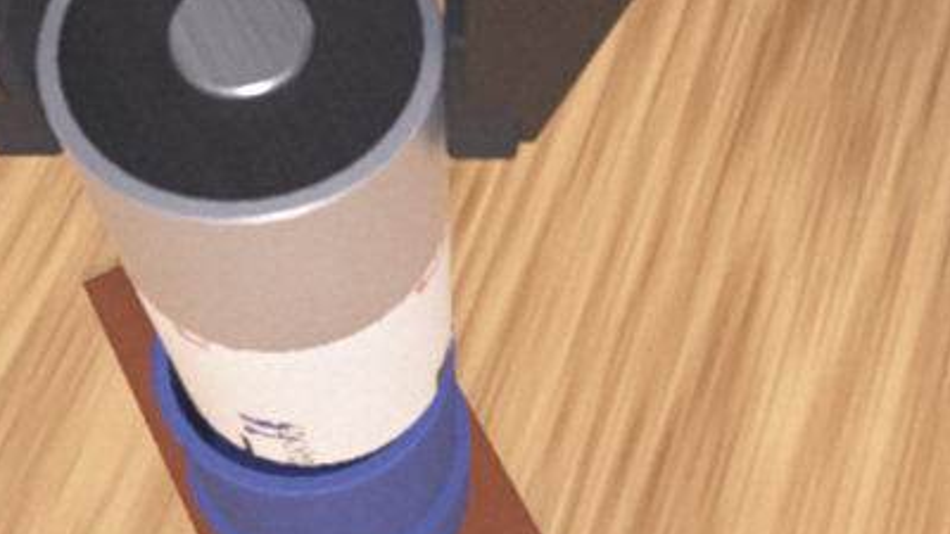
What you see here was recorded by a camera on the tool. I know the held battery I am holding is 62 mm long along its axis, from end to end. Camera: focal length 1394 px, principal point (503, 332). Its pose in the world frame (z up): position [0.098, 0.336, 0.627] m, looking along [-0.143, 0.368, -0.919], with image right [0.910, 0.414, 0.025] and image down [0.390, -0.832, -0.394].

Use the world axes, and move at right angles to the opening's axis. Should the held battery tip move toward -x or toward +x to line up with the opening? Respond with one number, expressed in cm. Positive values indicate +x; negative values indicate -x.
-0.19

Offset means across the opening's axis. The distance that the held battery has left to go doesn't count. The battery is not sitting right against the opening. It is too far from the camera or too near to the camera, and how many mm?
Too near to the camera, by 0.6 mm.

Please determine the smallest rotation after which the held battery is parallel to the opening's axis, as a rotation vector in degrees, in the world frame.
[0, 0, 0]

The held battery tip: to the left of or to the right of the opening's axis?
Right

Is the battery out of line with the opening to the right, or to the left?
right

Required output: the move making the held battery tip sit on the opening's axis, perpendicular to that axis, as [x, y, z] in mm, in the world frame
[-1.9, -0.8, 0.0]

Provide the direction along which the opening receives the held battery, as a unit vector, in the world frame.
[0.00, 0.00, -1.00]

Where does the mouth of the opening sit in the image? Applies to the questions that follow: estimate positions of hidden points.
(303, 348)

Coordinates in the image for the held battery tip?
(316, 335)

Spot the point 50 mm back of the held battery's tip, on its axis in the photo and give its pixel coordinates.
(260, 113)

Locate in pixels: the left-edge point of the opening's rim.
(170, 383)

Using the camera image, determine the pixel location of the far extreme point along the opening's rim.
(273, 233)

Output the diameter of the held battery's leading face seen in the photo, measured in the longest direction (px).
274 px

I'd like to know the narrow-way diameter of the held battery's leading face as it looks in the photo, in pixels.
247 px

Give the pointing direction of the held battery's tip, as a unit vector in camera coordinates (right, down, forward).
[-0.02, 0.39, 0.92]

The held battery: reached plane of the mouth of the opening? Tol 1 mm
No

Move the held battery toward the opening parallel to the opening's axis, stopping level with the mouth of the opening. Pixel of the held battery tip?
(319, 349)

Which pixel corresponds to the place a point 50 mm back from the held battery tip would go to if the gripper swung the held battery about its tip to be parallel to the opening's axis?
(260, 113)

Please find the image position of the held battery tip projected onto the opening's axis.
(299, 334)
